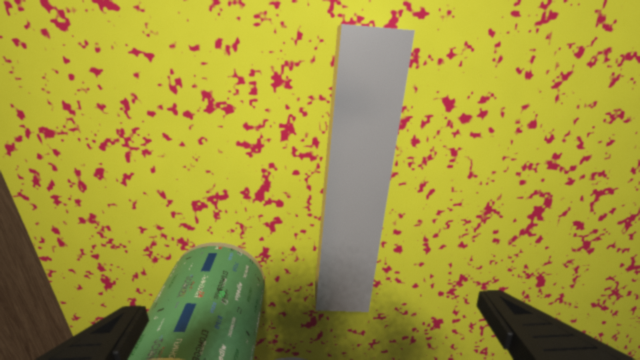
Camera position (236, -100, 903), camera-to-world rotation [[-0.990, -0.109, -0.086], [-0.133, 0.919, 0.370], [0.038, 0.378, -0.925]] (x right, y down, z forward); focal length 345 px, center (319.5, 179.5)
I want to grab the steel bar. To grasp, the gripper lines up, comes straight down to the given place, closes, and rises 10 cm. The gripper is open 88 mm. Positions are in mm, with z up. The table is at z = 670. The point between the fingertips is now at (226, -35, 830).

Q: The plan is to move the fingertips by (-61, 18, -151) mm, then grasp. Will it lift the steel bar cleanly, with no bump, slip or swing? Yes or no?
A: No

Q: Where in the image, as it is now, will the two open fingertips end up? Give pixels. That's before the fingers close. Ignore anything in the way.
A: (330, 182) and (454, 178)

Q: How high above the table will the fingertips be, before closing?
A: 10 mm
